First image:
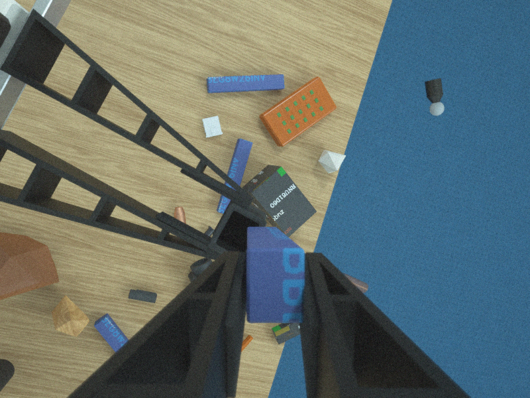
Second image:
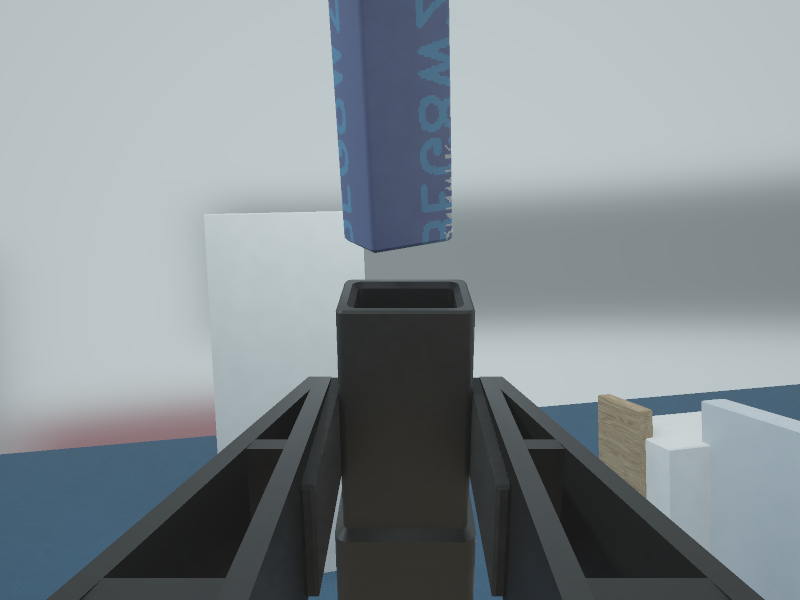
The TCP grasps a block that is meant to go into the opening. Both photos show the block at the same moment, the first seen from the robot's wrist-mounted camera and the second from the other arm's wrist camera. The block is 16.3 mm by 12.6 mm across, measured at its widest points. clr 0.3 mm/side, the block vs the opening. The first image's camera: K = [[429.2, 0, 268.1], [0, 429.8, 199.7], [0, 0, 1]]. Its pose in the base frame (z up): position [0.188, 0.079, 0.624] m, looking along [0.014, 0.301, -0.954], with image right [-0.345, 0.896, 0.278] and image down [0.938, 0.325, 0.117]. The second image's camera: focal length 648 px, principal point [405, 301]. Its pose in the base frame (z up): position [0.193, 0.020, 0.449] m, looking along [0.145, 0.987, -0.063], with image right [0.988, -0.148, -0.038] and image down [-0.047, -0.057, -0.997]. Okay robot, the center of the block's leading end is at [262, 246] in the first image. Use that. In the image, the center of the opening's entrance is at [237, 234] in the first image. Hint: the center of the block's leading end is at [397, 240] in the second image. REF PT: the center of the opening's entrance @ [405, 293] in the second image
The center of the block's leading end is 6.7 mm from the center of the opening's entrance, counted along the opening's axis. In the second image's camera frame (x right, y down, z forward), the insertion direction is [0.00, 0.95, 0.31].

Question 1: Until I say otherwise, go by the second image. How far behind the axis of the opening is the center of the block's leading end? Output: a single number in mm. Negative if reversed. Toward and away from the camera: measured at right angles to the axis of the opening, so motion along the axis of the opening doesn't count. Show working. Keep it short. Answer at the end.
Leading end at [397, 240], opening at [405, 293]
Gap along the axis ≈ 6.7 mm
Pushed straight in, it lands at [398, 275]
Its miss has a component of 17.9 px away from the viewer
Scale that way ≈ 1.59 px/mm
Offset = 17.9 / 1.59 = 11.3 mm
Answer: +11.3
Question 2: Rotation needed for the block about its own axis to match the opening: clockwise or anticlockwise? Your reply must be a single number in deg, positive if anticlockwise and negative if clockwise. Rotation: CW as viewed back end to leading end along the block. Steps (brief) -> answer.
Across its leading end, its midline runs from [360, 246] to [433, 234]
Matched to the opening, that would run from [357, 242] to [438, 239]
So it's rolled about 29° anticlockwise
Answer: -29
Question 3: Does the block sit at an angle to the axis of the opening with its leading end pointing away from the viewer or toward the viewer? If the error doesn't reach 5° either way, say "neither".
neither
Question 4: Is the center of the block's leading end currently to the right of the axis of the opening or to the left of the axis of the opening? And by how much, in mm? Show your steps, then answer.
Leading end at [397, 240], opening at [405, 293]
Gap along the axis ≈ 6.7 mm
Pushed straight in, it lands at [398, 275]
Its miss has a component of 7.4 px to the left
Scale that way ≈ 5.65 px/mm
Offset = 7.4 / 5.65 = 1.3 mm
Answer: left, 1.3 mm
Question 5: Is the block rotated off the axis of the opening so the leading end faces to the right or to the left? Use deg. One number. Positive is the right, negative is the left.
+2
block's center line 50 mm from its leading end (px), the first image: [267, 262]
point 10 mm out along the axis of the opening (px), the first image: [236, 237]
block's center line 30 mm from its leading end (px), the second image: [390, 65]
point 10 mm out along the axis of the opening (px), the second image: [405, 235]
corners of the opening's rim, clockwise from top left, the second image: [358, 282], [452, 282], [458, 306], [352, 306]
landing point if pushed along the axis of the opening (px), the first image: [261, 243]
